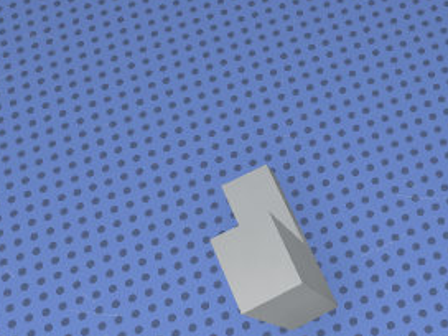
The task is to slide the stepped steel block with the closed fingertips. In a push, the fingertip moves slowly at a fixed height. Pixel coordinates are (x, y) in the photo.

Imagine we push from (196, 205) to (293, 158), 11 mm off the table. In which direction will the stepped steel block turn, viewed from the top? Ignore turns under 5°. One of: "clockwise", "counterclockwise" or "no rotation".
clockwise

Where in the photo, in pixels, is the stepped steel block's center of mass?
(278, 262)

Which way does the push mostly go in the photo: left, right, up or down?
right
